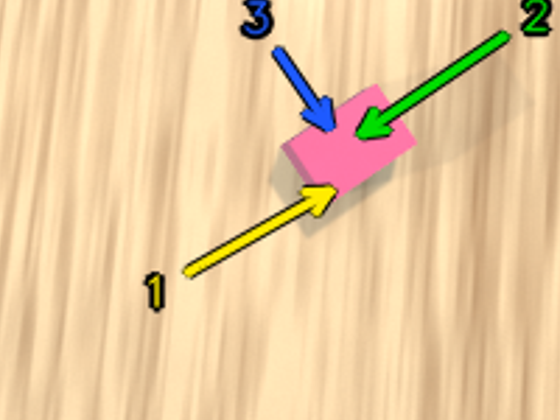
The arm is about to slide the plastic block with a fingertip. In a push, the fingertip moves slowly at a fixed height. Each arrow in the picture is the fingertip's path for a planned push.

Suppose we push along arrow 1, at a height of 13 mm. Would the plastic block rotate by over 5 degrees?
Yes.
